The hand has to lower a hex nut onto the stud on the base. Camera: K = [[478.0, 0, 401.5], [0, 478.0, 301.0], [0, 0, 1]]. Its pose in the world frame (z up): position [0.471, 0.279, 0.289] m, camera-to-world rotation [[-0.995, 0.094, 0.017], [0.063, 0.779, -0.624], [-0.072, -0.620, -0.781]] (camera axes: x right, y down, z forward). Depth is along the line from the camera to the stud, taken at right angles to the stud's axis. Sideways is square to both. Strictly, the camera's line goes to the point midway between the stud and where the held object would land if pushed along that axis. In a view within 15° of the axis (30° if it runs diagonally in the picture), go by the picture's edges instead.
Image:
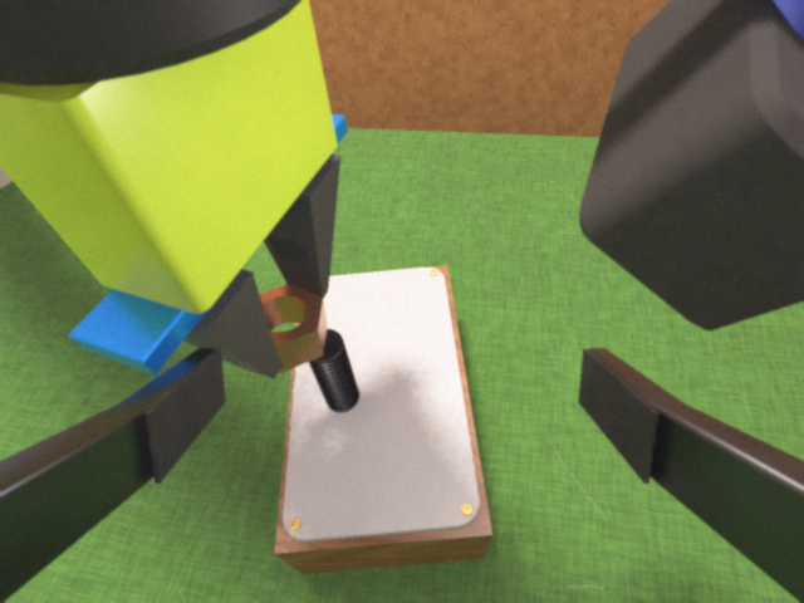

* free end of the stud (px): [323, 344]
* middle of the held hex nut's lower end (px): [288, 339]
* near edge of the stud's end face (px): [329, 358]
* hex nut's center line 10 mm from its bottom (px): [284, 320]
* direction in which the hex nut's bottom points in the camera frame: [0.00, 0.71, 0.70]
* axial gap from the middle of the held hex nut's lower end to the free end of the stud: 11.8 mm
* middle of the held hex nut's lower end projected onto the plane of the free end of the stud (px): [297, 357]
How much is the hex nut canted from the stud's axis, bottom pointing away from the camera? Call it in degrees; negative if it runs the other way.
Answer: -5
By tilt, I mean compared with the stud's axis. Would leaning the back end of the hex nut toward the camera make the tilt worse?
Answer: No
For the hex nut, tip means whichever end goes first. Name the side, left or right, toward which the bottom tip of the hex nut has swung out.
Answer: left
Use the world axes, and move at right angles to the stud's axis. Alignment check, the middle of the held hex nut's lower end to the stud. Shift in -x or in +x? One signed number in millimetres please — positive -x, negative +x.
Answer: 9.7
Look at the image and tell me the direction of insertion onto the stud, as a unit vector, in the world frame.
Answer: [0.00, 0.00, -1.00]
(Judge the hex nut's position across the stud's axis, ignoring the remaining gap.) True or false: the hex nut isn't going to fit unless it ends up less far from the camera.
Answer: False
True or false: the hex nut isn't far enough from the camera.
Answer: True
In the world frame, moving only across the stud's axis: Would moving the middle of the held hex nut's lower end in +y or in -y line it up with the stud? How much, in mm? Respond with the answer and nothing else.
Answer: -y, 4.9 mm
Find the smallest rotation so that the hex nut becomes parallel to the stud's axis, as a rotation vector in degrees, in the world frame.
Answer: [-7, 5, 0]
